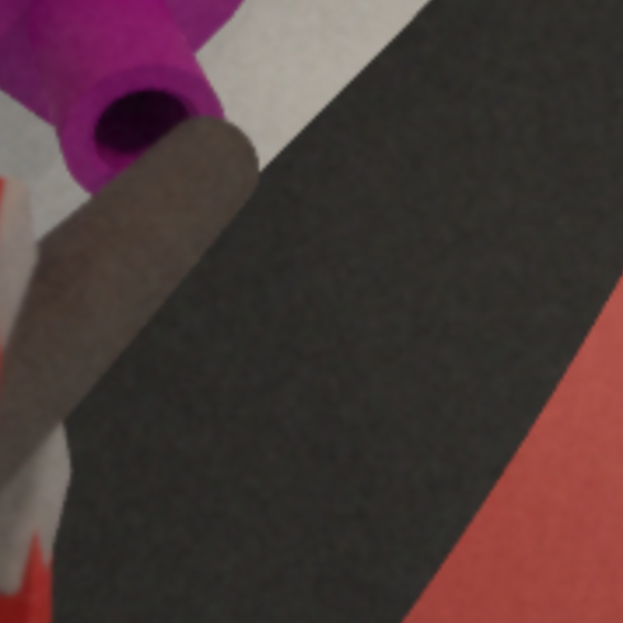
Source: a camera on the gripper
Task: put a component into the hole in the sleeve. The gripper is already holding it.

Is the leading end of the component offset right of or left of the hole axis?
right
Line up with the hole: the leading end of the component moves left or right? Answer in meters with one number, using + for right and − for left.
-0.0058
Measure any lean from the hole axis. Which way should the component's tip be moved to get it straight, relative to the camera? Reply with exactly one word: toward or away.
toward
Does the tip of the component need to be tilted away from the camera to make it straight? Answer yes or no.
no
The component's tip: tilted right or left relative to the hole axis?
right
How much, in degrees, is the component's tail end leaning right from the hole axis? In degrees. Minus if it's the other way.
-25
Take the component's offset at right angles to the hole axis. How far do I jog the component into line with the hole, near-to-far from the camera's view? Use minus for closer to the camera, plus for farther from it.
-2.0 mm
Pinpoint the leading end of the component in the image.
[210, 164]
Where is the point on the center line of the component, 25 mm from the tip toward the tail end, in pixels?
[133, 241]
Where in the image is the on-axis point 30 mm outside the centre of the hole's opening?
[213, 291]
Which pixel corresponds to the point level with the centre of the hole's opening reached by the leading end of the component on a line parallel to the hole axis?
[192, 130]
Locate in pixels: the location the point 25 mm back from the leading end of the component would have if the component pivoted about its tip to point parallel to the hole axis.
[280, 296]
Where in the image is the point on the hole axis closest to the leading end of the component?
[160, 172]
